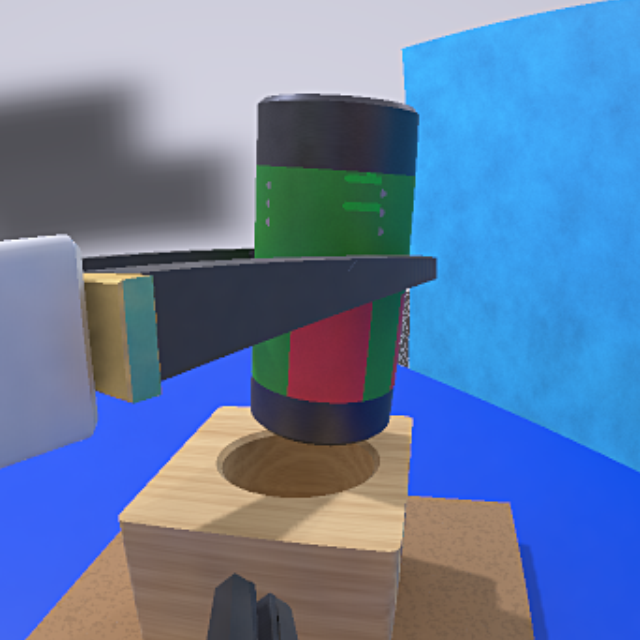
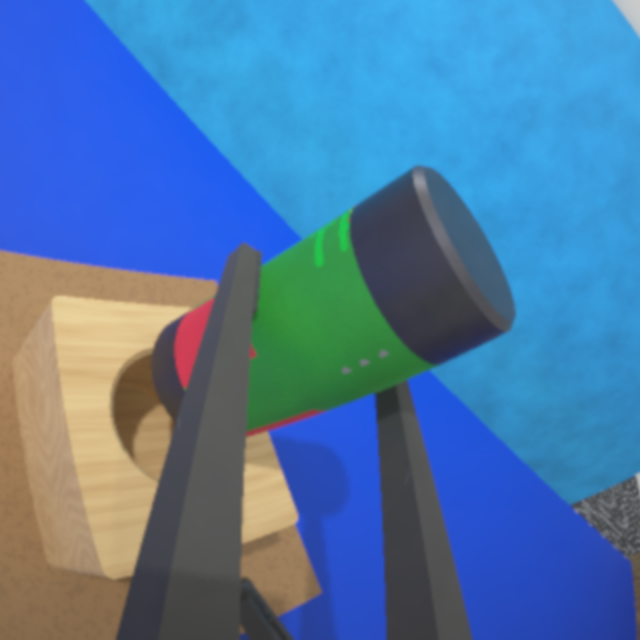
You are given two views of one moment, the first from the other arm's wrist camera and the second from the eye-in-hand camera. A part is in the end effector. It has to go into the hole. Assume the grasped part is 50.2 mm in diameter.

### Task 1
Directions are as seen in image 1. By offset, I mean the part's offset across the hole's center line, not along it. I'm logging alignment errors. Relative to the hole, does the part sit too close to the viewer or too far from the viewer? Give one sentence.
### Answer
It sits too far from the viewer.

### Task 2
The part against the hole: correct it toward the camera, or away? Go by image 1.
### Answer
toward the camera

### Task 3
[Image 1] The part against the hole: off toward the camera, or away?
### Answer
away

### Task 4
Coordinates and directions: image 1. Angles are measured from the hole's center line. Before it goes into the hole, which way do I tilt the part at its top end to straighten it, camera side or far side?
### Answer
Far side

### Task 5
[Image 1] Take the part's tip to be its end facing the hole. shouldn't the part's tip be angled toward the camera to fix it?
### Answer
yes

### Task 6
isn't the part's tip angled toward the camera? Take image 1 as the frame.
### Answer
no

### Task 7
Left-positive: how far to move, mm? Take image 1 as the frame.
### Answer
8 mm

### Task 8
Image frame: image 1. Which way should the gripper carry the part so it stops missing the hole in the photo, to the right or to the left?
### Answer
It should carry it to the left.

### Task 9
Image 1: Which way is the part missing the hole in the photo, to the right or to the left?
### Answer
It's missing it to the right.

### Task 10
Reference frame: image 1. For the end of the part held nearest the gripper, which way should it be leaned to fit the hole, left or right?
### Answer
left

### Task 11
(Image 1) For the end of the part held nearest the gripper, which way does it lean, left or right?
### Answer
right

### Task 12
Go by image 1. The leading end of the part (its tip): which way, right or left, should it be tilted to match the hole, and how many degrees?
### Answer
Right, 5°
